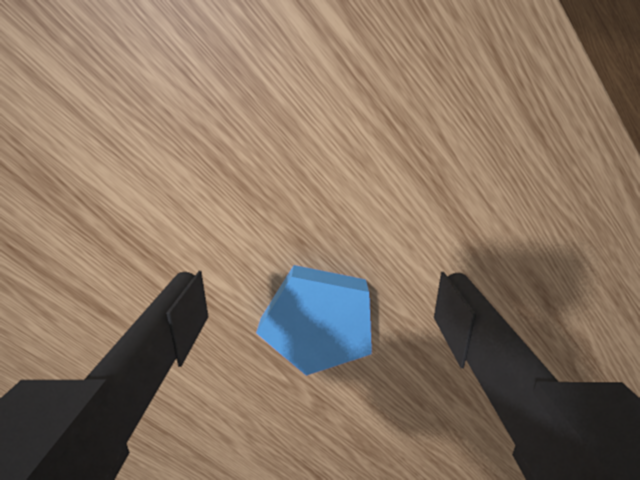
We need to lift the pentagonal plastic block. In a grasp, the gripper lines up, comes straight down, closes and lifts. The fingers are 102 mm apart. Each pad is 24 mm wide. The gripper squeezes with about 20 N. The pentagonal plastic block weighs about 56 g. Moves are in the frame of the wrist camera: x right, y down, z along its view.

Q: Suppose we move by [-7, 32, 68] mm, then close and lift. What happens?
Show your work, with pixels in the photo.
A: Open fingertips: [231, 325] and [387, 326]
Their height above the table: 11 mm
Way in: clear.
The fingers overlap it by 5 mm from their tips.
Width at the pads: 74 mm
Once gripped, the pads press on it head-on.
Weight: about 56 g
Center of mass: [318, 320], 3 mm horizontally from the middle of where it's gripped
The pads can hold that.
Answer: It's held firmly, and lifts cleanly.

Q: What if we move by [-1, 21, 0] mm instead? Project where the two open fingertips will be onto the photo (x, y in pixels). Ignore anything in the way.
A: [203, 342] and [434, 343]

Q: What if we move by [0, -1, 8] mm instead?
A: [212, 288] and [430, 289]

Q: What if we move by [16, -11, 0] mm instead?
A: [241, 270] and [473, 270]

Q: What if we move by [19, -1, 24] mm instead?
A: [258, 284] and [456, 285]

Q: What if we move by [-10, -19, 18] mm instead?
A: [198, 250] and [403, 251]

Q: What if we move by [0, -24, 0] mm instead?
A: [205, 239] and [436, 239]

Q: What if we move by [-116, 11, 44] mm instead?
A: [33, 300] and [209, 300]

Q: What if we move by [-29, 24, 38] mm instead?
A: [178, 325] and [360, 325]
